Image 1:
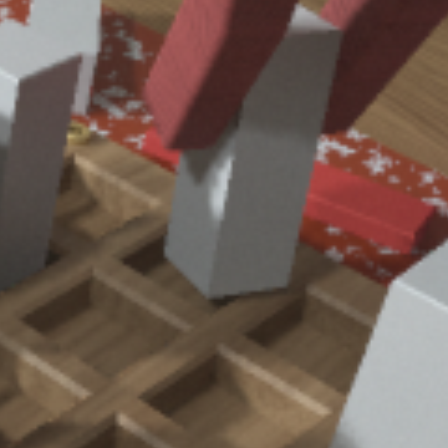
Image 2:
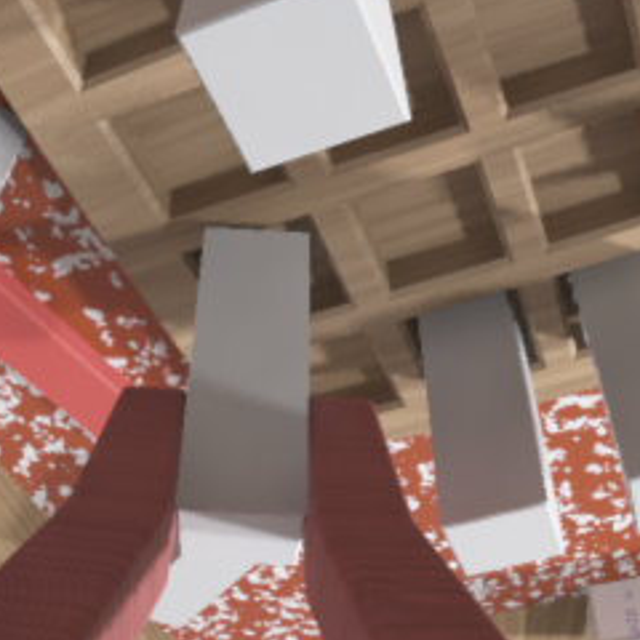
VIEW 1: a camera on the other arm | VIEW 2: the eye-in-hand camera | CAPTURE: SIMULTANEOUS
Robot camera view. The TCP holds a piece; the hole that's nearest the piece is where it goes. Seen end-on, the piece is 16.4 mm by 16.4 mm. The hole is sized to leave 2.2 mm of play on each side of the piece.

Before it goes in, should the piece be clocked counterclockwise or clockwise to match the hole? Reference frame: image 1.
counterclockwise
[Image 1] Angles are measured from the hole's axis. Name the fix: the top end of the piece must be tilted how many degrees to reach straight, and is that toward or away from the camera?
5 degrees toward the camera
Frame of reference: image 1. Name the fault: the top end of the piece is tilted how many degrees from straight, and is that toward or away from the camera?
5 degrees away from the camera
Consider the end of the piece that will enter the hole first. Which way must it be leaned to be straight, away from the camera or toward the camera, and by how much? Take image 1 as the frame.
Away from the camera, 5°
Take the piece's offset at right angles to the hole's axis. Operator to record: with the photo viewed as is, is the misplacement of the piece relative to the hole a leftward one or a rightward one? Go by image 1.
Rightward
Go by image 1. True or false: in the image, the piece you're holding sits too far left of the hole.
False
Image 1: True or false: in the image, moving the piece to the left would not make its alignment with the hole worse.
True
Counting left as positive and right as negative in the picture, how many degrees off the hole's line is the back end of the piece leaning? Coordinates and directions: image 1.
4°
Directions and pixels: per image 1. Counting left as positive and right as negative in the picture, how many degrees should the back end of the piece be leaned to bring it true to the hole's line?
-4°
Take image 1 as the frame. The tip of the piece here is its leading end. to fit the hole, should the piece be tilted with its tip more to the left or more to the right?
left
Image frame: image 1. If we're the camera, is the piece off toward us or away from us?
toward us
